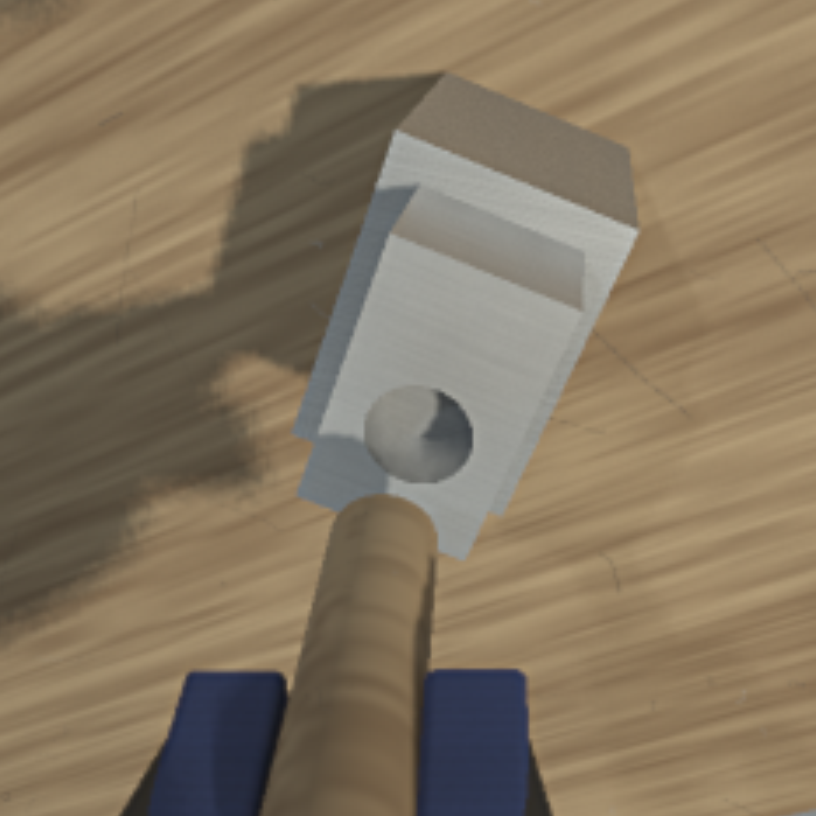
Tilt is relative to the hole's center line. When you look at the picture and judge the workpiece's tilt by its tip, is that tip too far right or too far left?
The tip is too far left.
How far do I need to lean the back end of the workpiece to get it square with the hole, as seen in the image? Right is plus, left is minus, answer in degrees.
-5°
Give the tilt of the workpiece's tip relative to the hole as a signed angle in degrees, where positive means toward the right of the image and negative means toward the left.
-5°
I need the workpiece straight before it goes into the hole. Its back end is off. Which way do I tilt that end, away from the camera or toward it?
Away from the camera.
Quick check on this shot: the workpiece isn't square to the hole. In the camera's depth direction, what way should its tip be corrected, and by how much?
Toward the camera, 2°
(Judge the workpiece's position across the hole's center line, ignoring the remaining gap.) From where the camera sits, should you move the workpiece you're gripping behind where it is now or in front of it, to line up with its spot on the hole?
In front
